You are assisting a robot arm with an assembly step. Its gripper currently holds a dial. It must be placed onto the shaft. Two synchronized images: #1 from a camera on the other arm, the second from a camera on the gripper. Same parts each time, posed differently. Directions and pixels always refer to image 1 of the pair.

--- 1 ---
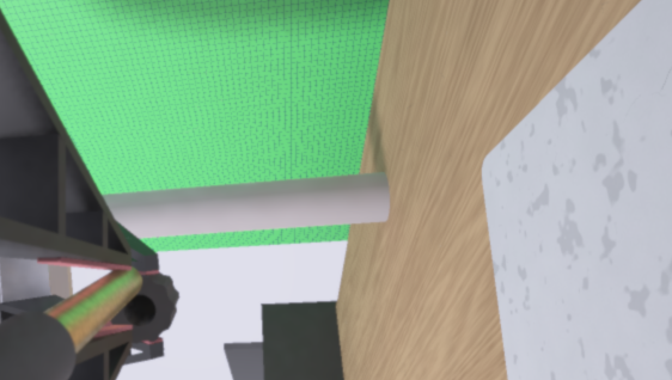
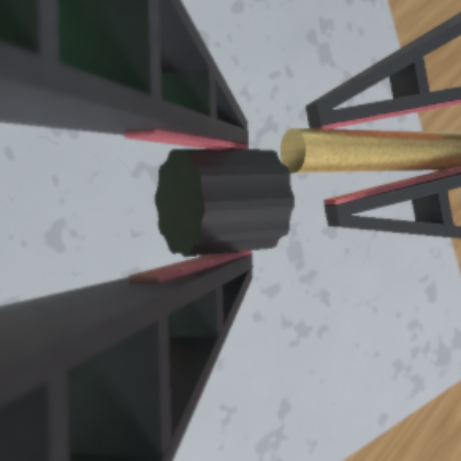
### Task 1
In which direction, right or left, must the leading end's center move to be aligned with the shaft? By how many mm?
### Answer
2.5 mm left
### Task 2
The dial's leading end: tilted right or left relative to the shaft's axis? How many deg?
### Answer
1.3 deg right
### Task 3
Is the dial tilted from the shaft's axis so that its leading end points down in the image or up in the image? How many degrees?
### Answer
0.3 deg up
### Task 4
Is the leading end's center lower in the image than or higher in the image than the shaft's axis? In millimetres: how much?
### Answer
8.3 mm lower
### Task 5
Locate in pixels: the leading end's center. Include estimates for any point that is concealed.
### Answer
[139, 310]

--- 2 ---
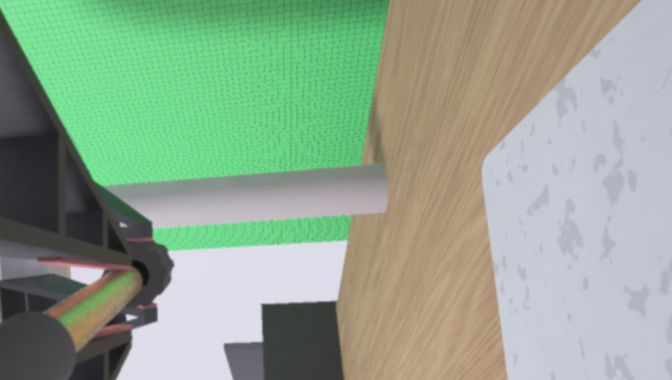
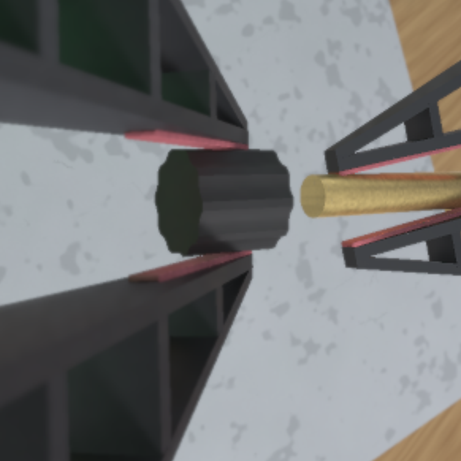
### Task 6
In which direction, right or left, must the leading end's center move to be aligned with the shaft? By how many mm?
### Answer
0.0 mm
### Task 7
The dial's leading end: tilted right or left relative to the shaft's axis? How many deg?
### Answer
0.0 deg
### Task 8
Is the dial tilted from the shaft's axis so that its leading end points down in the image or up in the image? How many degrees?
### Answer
0.0 deg
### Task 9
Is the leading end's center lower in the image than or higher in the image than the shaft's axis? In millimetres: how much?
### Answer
0.0 mm
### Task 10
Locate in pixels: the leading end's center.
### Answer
[133, 275]

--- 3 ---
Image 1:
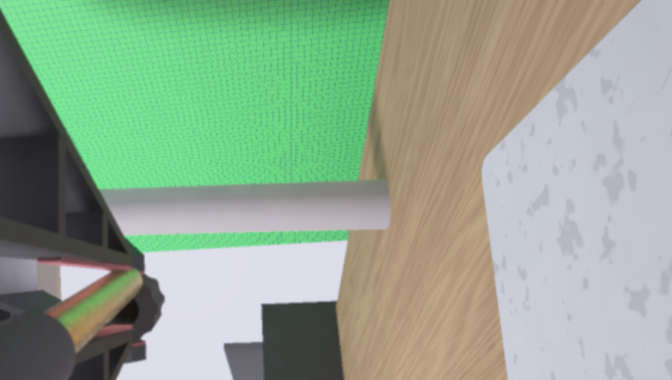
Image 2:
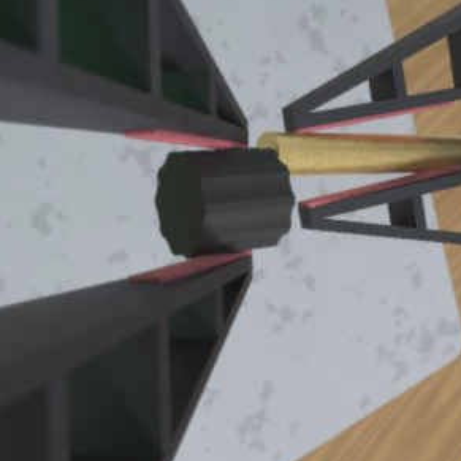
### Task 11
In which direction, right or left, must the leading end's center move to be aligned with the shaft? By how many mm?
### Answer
1.3 mm right
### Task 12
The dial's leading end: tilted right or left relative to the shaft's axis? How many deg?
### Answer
1.5 deg right
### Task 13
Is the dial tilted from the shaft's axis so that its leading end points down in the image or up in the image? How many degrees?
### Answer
2.6 deg up
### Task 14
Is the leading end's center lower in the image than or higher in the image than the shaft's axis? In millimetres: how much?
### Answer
7.7 mm lower
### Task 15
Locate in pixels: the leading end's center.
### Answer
[122, 310]

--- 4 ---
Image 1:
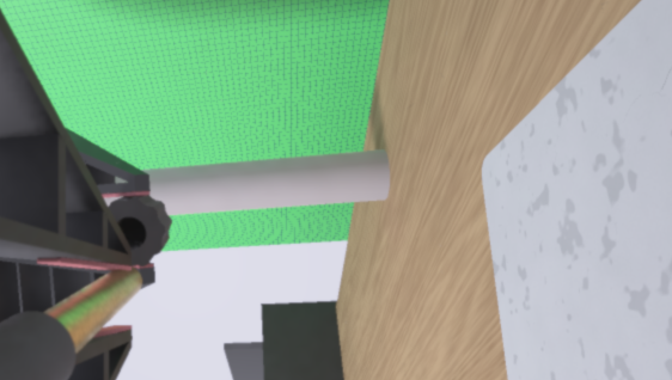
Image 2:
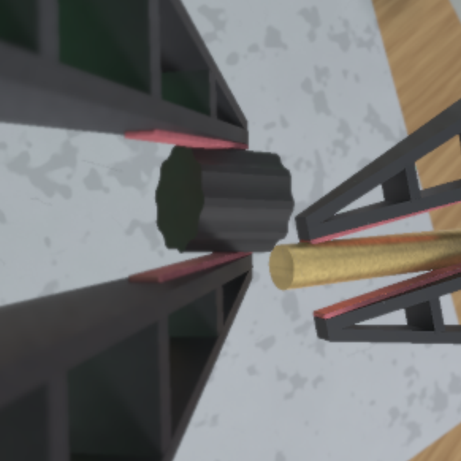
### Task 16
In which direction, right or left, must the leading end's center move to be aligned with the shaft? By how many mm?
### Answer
0.7 mm left
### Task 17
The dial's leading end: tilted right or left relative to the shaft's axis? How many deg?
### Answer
1.0 deg right
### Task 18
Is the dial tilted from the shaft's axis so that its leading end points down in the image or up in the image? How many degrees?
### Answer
4.2 deg down
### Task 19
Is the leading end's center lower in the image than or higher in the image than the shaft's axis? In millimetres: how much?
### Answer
11.9 mm higher
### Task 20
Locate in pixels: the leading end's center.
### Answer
[129, 233]

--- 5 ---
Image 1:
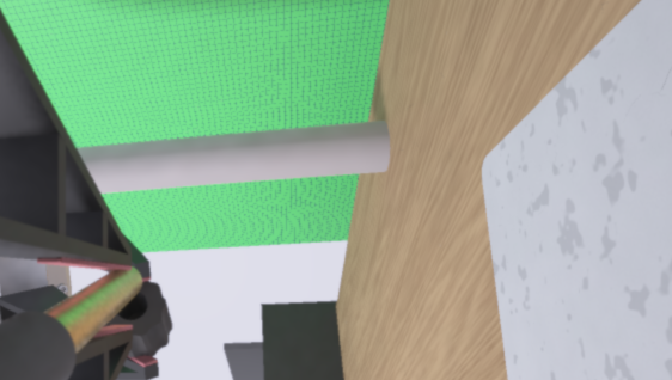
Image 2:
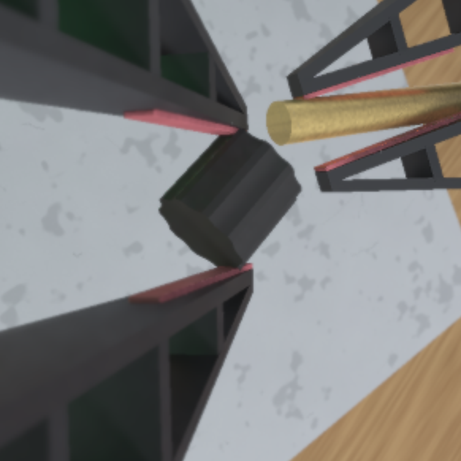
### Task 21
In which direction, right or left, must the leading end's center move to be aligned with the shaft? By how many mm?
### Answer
0.3 mm left
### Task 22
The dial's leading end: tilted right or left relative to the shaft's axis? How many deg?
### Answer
0.3 deg left
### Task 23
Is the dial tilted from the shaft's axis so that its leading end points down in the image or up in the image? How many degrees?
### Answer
35.0 deg up
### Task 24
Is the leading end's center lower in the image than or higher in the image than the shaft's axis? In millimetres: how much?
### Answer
7.2 mm lower
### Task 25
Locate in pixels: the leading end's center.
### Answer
[131, 305]

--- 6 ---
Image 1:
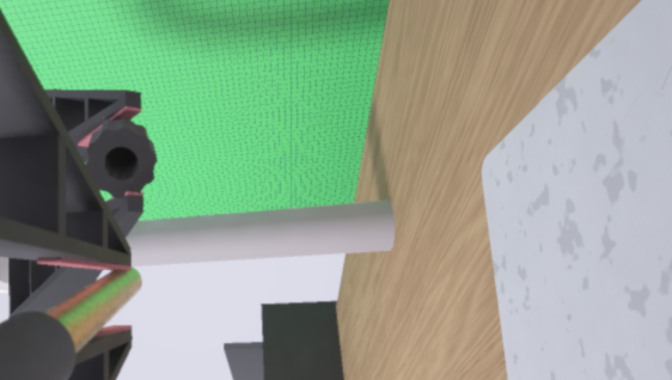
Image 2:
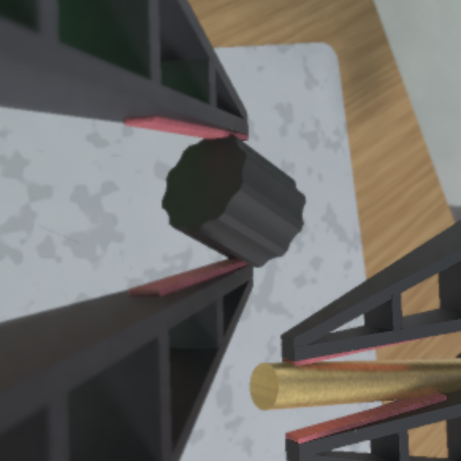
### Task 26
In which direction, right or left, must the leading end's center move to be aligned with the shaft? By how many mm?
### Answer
1.5 mm right
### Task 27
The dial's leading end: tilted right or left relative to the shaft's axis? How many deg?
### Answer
11.2 deg right
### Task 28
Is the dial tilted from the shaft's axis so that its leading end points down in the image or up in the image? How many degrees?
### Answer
15.7 deg down
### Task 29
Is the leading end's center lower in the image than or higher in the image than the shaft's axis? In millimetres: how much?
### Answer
29.4 mm higher
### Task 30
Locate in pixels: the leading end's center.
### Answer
[121, 163]
